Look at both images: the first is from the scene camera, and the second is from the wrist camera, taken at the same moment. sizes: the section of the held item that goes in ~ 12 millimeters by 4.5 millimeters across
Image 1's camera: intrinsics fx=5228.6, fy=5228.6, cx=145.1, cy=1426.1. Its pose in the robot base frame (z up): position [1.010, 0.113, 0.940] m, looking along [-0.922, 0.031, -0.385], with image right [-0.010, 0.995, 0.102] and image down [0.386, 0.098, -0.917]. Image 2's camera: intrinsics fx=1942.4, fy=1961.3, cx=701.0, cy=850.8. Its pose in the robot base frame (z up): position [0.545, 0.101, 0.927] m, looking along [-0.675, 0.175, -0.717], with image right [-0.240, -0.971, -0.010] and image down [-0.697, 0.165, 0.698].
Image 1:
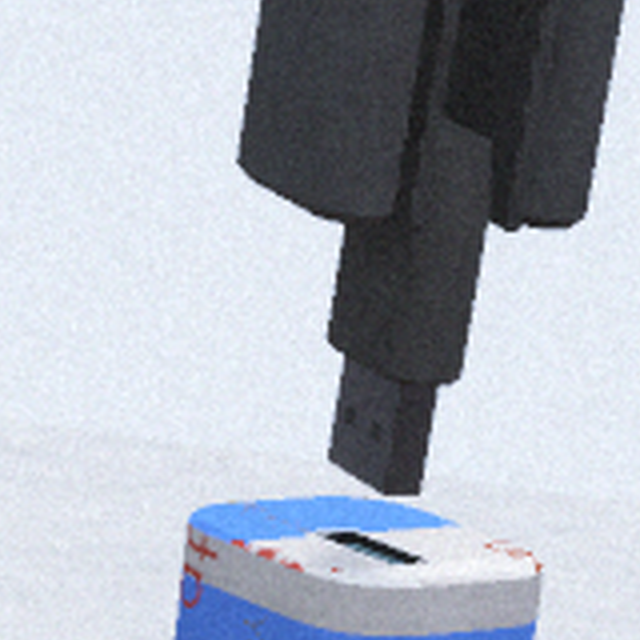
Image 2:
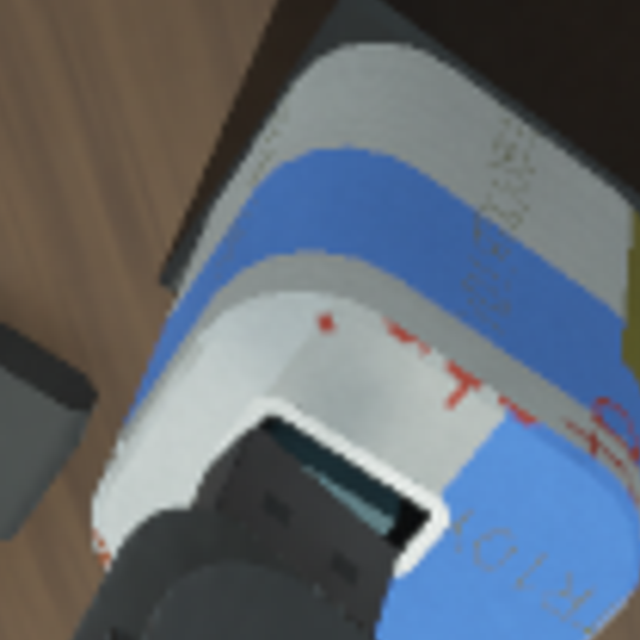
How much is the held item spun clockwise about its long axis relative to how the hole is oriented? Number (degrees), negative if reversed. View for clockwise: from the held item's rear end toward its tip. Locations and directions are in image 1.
+9

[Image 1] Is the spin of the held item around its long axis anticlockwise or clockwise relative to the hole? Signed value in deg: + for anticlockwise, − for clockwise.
-9

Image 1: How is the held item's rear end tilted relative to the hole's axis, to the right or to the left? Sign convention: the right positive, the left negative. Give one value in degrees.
+3

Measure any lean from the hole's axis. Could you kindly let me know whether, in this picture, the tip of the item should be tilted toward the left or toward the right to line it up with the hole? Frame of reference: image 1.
The tip should be tilted toward the right.

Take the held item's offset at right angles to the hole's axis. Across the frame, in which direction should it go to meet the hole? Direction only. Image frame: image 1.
right

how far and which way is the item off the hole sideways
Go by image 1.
0.8 mm left

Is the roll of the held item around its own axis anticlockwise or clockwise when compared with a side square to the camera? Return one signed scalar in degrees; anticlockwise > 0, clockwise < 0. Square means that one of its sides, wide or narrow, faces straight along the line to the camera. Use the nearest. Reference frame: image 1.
+32

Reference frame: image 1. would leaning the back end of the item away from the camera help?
yes

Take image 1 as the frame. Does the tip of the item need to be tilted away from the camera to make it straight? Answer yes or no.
no

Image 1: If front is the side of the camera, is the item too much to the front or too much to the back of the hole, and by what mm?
Too much to the front, 3.8 mm.

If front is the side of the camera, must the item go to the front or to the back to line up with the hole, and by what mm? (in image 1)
To the back, 3.8 mm.
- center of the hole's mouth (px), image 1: (372, 548)
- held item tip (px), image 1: (373, 478)
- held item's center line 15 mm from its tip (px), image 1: (397, 333)
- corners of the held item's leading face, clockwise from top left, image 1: (325, 460), (363, 460), (421, 497), (383, 497)
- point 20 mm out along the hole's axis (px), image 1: (395, 353)
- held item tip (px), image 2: (307, 508)
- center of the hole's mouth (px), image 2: (333, 488)
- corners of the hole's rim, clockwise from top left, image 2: (268, 407), (436, 513), (394, 564), (228, 462)
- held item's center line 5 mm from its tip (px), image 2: (289, 553)
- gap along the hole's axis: 8.0 mm
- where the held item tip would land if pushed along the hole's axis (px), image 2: (326, 437)
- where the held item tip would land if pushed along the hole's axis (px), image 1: (363, 555)
